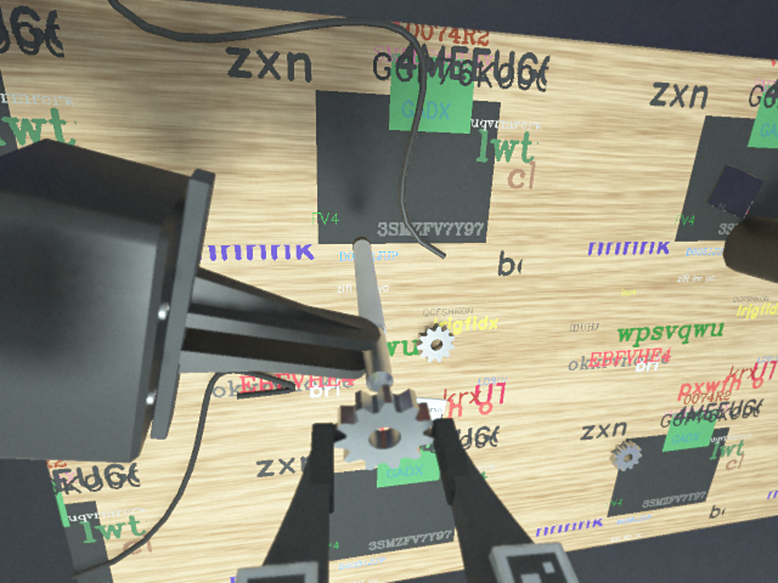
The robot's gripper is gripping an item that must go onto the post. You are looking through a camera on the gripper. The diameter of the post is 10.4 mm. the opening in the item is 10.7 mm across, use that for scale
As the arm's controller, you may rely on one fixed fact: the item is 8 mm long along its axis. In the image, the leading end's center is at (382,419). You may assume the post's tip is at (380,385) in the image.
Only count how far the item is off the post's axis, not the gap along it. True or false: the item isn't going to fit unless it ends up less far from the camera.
True

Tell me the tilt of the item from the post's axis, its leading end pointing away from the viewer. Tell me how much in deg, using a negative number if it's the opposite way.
-3

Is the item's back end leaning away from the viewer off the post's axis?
Yes

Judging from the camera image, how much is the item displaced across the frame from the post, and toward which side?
1 mm toward the left

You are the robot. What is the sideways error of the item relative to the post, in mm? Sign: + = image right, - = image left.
-1 mm
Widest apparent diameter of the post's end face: 18 px
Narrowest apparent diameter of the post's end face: 14 px
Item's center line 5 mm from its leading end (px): (384,431)
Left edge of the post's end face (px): (371,387)
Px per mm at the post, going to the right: 2.7
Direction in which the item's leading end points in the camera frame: [-0.11, -0.52, 0.85]
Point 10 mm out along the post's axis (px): (382,405)

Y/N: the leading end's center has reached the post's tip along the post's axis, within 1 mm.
No
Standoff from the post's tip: 15 mm
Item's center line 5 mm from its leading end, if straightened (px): (384,431)
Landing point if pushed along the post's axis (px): (378,389)
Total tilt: 3°
